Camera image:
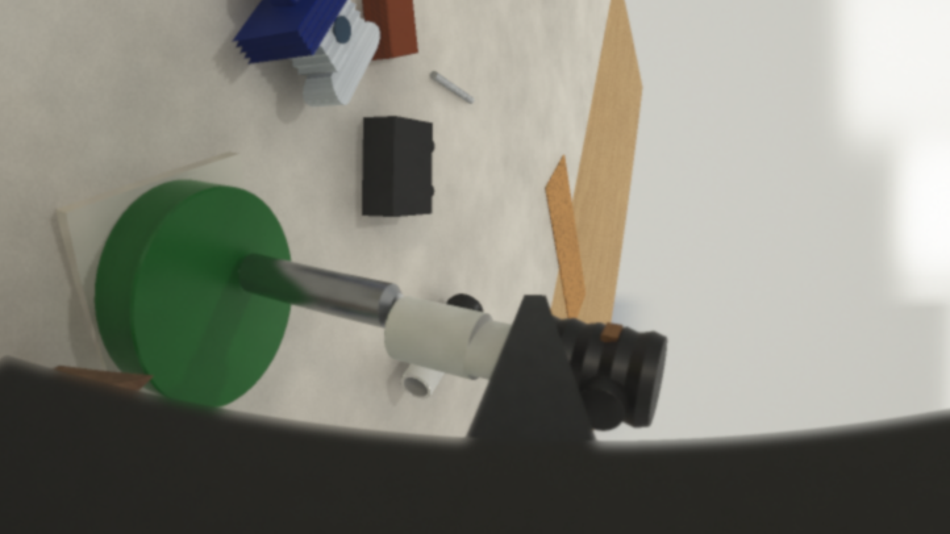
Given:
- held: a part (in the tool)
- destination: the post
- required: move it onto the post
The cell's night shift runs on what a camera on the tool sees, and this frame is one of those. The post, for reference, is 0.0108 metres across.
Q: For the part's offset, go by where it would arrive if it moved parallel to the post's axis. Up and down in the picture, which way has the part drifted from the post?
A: Down
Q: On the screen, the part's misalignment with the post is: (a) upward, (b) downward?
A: (b) downward
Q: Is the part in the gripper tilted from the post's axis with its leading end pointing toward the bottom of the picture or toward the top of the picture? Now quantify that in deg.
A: 1° up
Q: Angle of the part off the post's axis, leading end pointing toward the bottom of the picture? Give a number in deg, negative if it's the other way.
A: -1
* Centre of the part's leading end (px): [400, 327]
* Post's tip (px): [397, 307]
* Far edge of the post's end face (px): [404, 309]
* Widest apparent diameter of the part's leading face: 64 px
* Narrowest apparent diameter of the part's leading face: 31 px
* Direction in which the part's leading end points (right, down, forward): [-0.95, -0.11, 0.30]
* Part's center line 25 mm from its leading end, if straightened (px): [502, 348]
